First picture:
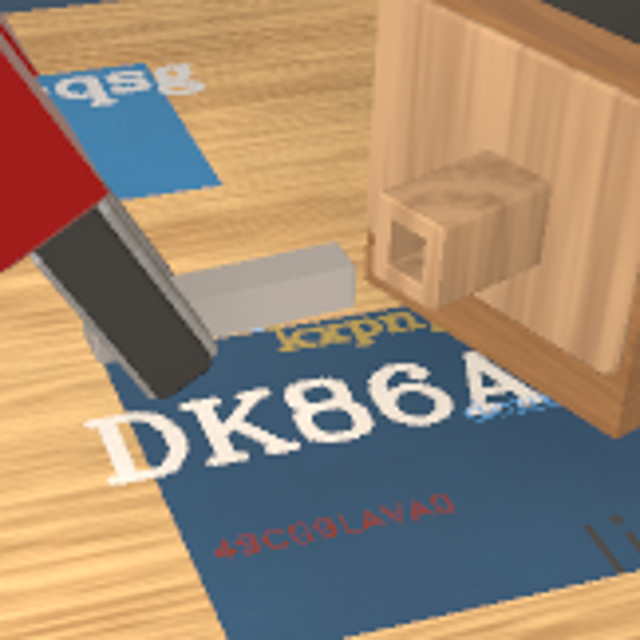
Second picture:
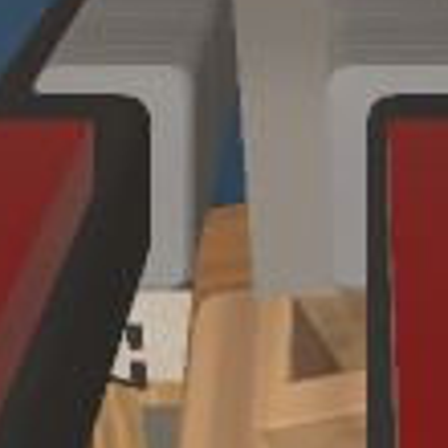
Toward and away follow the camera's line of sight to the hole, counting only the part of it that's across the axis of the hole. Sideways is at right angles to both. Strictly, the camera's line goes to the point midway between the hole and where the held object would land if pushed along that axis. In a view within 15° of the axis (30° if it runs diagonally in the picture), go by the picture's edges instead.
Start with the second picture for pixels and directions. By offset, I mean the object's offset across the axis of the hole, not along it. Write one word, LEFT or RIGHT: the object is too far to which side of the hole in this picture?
RIGHT

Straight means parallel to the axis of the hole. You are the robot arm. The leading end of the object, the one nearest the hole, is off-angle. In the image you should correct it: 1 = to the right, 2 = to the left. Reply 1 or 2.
1
